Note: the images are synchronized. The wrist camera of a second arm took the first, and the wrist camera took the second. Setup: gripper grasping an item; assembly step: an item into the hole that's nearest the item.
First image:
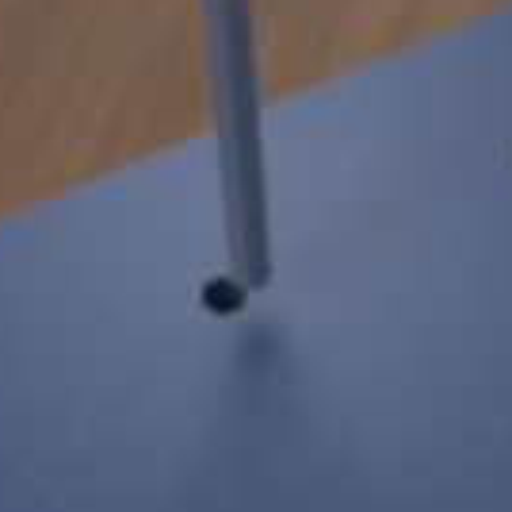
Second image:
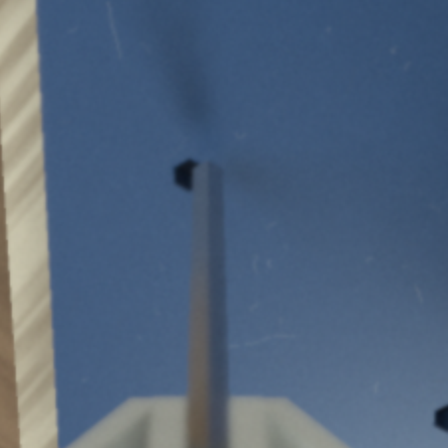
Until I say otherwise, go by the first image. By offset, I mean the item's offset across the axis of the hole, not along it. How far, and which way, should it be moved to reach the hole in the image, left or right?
2.3 mm left

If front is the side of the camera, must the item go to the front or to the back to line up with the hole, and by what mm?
To the back, 1.1 mm.

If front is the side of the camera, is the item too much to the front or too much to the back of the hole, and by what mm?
Too much to the front, 1.1 mm.
